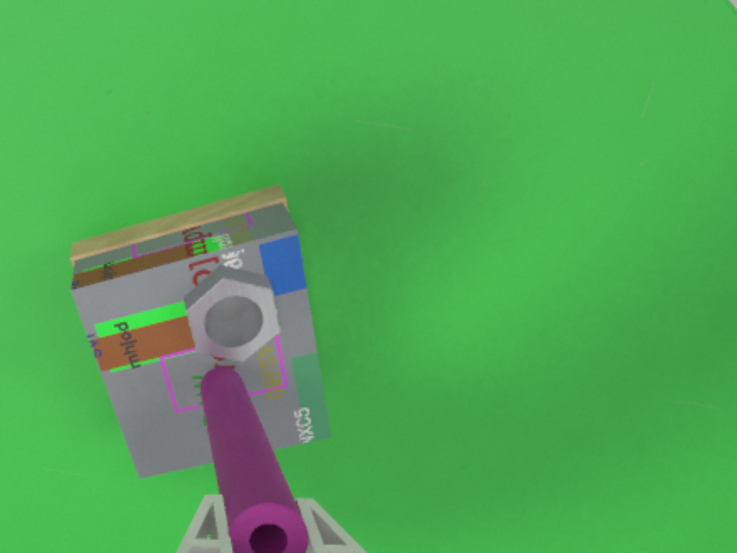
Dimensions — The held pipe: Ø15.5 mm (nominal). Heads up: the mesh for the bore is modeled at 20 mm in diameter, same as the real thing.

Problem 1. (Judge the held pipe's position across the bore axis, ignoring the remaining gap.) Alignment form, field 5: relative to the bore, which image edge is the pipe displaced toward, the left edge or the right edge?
Left edge
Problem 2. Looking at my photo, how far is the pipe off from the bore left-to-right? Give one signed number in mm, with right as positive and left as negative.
-9.1 mm
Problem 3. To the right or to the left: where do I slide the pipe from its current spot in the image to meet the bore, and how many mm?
To the right, 9.1 mm
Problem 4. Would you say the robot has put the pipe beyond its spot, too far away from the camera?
Yes
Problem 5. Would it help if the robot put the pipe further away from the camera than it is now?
No
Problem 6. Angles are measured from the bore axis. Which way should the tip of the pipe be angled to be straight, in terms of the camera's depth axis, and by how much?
Toward the camera, 19.5°
